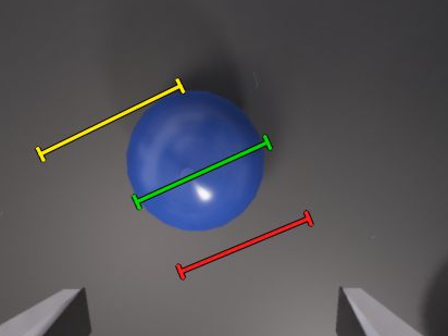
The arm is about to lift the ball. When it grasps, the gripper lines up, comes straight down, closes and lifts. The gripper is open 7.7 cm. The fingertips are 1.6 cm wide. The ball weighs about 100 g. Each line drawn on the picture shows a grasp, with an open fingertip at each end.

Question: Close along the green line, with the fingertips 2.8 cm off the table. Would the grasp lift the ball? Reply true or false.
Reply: true
